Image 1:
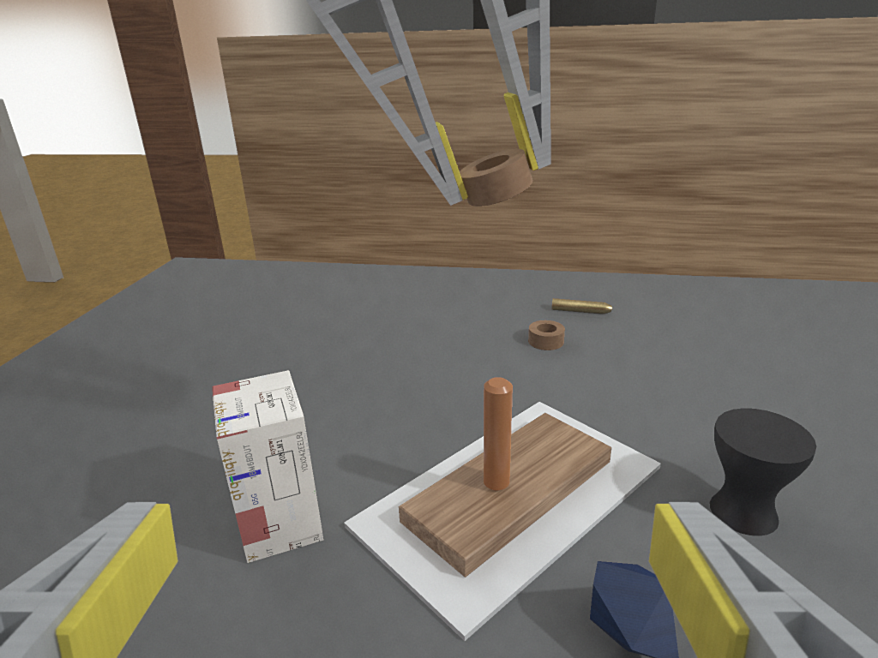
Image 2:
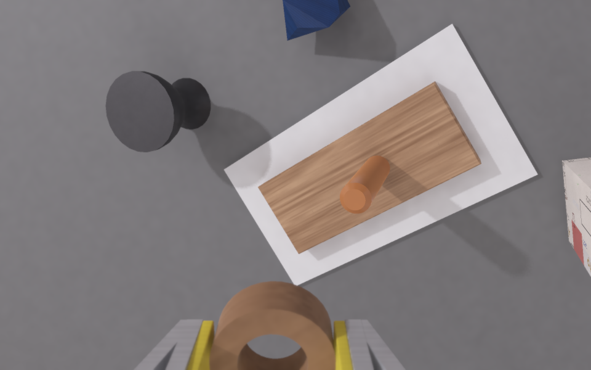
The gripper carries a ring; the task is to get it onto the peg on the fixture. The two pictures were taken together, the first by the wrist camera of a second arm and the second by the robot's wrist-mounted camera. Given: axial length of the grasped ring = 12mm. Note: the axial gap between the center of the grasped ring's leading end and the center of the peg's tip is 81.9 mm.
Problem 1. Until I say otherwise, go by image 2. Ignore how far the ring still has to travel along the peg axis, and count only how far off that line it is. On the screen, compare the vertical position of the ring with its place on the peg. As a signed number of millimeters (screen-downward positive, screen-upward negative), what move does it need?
-7.5 mm
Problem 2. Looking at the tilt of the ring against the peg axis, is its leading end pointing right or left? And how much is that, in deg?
Left, 19°
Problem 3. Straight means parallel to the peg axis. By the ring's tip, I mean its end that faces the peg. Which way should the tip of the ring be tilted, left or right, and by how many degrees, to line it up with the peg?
Right, 19 degrees
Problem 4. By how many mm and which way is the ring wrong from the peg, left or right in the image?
1.4 mm left
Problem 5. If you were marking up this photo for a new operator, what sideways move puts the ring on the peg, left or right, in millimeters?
Right, 1.4 mm
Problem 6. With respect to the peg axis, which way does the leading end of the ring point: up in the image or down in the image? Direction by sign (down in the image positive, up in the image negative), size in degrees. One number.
-1
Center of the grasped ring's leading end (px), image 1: [500, 191]
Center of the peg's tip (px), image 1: [498, 382]
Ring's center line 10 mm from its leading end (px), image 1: [492, 167]
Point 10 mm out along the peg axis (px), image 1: [498, 362]
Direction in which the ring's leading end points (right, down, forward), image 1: [0.34, 0.82, 0.45]
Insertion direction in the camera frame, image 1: [0.03, 0.89, 0.45]
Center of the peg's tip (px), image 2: [354, 199]
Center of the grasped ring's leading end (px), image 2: [275, 331]
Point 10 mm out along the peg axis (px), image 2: [348, 207]
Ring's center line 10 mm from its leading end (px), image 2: [273, 359]
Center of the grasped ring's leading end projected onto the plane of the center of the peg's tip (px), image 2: [350, 217]
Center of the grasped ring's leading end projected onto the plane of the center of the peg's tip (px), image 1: [497, 373]
